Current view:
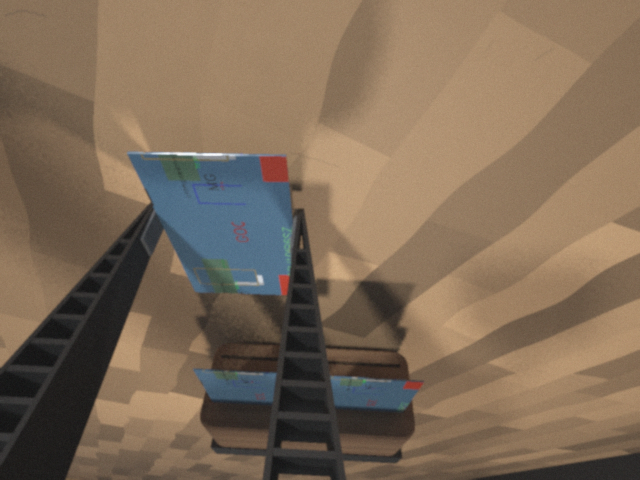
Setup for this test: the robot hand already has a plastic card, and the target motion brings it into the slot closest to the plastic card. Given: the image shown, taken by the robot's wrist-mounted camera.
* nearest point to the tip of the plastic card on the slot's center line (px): (247, 294)
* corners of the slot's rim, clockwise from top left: (221, 354), (302, 358), (301, 362), (220, 358)

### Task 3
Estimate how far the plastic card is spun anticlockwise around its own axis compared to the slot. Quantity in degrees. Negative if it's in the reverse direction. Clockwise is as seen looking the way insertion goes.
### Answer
0

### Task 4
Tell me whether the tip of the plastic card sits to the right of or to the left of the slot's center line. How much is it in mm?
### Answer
right, 0.2 mm

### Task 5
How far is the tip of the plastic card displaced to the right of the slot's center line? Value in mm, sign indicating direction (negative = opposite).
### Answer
0.2

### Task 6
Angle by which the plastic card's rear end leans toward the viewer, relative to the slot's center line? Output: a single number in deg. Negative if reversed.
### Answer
-1
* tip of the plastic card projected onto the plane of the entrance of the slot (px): (261, 357)
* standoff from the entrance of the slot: 81.5 mm
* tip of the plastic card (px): (247, 293)
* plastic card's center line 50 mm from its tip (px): (227, 227)

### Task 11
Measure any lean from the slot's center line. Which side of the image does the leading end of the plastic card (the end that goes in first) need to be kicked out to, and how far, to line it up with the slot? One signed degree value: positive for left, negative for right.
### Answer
2°
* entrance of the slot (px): (261, 358)
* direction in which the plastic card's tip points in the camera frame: [0.01, 0.66, 0.75]
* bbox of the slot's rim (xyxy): [220, 354, 302, 362]
